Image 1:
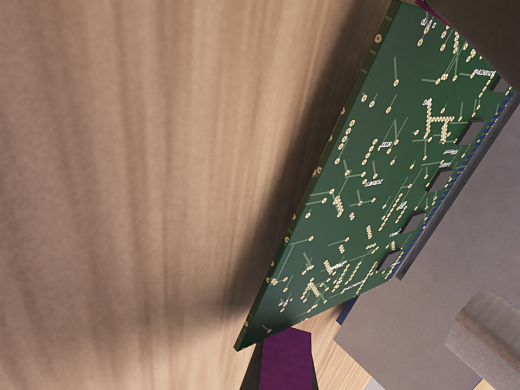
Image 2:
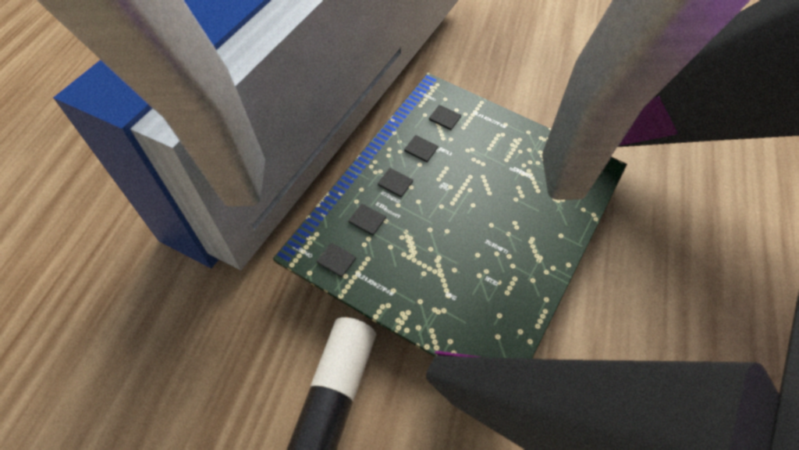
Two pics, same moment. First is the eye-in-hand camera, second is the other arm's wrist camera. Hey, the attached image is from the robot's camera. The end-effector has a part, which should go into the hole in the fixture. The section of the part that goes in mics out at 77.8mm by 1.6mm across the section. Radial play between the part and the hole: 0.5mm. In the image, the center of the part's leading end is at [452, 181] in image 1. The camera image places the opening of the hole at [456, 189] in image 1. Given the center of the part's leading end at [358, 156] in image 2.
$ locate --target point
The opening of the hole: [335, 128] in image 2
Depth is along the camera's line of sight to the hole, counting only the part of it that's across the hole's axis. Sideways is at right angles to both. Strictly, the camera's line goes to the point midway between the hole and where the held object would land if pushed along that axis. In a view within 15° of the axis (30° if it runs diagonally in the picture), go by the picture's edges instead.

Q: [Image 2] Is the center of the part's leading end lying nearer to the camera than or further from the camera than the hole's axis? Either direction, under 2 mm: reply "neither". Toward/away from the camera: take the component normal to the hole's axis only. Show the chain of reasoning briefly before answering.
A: Image 2: leading end at [358, 156], hole at [335, 128]
Image 1: leading end at [452, 181], hole at [456, 189]
Let g be the gap along the axis, d the offset away from image 2's camera, and s the offset downward in image 2
s ≈ 4.9 mm
In image 2 it looks 8.7 mm out along the axis: 0.88 g + 0.47 d - 0.01 s = 8.7
In image 1 it looks -0.5 mm out along the axis: 0.38 g + 0.81 d - 0.44 s = -0.5
Solving: g = 11.8 mm, d = -3.5 mm
So: Nearer
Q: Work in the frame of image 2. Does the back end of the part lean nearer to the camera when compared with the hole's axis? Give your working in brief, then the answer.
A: Leading end at [358, 156]
50 mm back along its center line: [520, 239]
If it were straight, that would be at [526, 223]
The difference has a component of 1.6 px further from the camera
At about 0.48 px/mm, that's 1.6 / 0.48 = 3.3 mm
Its back end leans asin(3.3 / 50) = 4° that way, so its leading end points nearer to the camera
So: No
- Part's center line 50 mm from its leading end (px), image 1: [347, 205]
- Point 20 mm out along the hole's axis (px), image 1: [430, 204]
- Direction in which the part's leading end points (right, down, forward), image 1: [0.74, -0.12, 0.66]
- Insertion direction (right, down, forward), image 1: [0.68, -0.21, 0.70]
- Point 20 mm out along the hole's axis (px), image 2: [395, 151]
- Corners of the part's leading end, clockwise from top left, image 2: [424, 75], [424, 79], [277, 256], [276, 253]
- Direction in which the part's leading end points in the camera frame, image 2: [-0.86, -0.46, 0.24]
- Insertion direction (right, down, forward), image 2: [-0.87, -0.38, 0.31]
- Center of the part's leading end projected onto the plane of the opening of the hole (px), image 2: [324, 142]
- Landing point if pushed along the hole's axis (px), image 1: [466, 173]
